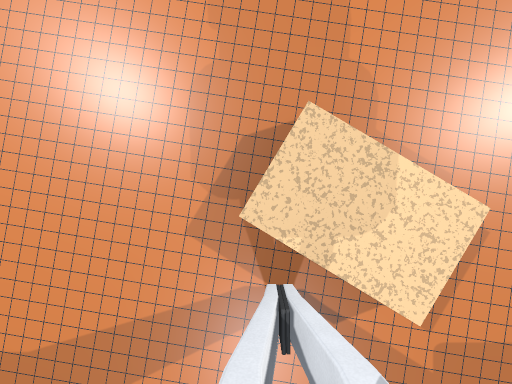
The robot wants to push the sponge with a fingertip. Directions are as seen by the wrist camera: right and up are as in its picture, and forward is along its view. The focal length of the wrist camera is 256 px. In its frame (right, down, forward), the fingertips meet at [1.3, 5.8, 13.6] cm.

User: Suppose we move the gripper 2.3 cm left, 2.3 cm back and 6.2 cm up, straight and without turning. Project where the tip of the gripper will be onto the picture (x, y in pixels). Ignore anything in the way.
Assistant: [233, 183]

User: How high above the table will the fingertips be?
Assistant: 3.5 cm

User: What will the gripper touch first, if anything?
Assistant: The sponge
